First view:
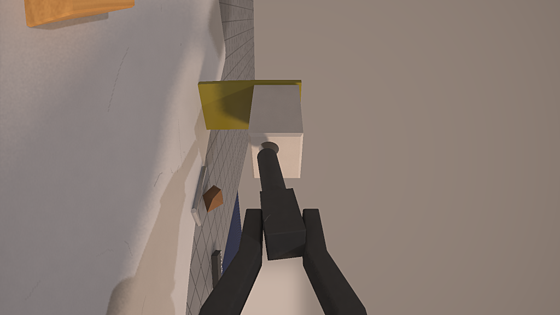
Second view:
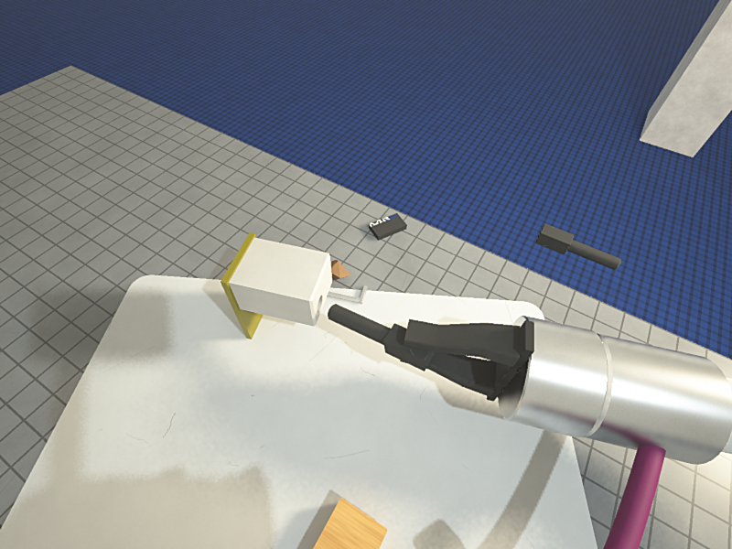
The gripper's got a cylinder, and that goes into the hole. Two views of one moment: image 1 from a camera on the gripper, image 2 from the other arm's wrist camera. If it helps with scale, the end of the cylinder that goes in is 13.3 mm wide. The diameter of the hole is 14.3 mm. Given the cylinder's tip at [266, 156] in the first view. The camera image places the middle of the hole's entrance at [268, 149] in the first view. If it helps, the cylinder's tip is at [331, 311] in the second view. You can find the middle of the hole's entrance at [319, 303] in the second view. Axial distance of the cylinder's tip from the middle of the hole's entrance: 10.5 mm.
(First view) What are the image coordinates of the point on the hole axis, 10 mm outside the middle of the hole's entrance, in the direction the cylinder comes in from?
[268, 159]
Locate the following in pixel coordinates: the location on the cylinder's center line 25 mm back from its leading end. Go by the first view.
[270, 175]
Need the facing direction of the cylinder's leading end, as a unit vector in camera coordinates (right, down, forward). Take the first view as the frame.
[-0.14, -0.47, 0.87]
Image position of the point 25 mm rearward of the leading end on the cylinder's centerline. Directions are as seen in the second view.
[358, 323]
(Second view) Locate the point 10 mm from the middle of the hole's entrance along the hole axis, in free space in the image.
[332, 306]
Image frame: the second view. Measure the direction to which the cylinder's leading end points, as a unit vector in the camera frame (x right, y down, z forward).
[-0.86, -0.33, 0.39]
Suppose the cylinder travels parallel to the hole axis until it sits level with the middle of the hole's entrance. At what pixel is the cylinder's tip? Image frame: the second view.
[318, 308]
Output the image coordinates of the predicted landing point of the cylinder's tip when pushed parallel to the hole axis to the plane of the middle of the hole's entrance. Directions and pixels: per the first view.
[267, 145]
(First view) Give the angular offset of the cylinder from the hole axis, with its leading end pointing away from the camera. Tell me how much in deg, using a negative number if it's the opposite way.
17
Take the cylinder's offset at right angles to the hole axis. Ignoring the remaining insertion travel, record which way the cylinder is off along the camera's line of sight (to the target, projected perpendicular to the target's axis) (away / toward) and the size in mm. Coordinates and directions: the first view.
Toward, 3.5 mm
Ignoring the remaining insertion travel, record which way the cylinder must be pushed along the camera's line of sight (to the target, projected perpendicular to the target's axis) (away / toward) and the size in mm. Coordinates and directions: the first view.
Away, 3.5 mm
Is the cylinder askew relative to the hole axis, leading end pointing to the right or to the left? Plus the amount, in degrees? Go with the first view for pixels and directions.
7 deg left
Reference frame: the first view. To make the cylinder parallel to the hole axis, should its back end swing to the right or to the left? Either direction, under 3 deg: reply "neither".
left
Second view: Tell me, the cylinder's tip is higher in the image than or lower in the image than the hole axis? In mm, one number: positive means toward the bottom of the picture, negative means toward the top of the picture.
3.6
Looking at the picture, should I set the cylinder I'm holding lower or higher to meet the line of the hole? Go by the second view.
higher
